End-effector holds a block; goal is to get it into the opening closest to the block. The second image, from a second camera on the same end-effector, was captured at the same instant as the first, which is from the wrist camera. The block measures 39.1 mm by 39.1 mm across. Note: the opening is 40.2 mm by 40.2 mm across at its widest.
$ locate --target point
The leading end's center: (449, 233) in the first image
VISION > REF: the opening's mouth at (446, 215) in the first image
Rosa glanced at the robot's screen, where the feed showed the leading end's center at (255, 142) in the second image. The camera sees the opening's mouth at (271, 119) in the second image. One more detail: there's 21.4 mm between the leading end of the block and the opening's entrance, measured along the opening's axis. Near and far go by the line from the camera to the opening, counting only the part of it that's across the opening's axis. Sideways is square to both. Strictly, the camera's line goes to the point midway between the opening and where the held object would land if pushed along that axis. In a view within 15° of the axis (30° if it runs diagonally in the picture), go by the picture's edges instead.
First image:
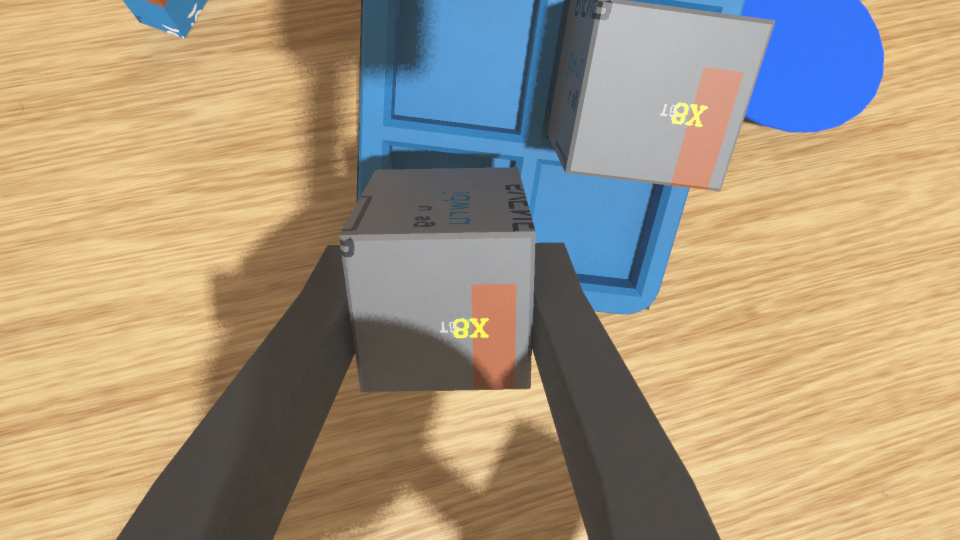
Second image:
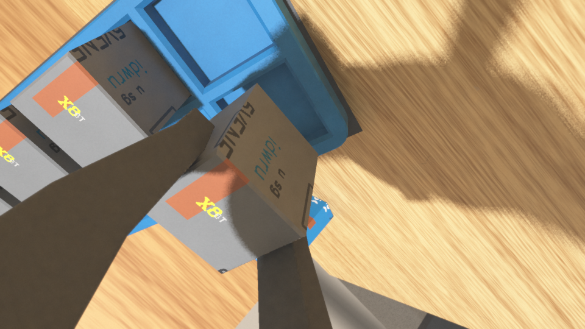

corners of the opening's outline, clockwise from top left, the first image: (388, 147), (516, 162), (499, 276), (382, 263)
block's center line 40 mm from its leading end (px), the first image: (443, 300)
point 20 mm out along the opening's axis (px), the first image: (442, 238)
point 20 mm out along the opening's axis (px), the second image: (263, 141)
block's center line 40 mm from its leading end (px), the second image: (227, 204)
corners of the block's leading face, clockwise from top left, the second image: (196, 132), (257, 85), (315, 152), (253, 188)
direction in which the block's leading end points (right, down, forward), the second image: [0.14, -0.57, 0.81]
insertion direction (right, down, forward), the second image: [0.13, -0.59, 0.80]
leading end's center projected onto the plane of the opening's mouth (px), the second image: (265, 118)
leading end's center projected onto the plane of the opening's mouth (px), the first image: (453, 208)

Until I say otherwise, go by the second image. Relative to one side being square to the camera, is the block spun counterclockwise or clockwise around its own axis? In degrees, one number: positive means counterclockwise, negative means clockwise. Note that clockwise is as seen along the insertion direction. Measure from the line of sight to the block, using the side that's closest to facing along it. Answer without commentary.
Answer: -26.9

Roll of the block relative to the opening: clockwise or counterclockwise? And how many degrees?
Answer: counterclockwise, 7.7°

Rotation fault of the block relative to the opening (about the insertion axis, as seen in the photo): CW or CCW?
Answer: CCW

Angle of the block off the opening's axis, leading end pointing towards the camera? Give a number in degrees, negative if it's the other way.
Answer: -0.8

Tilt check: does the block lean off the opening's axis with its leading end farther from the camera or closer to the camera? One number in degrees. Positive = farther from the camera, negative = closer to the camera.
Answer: 0.8

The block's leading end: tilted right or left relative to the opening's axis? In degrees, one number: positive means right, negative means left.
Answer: 1.0

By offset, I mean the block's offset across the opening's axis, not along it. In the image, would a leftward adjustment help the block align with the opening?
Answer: No

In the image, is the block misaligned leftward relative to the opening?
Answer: Yes
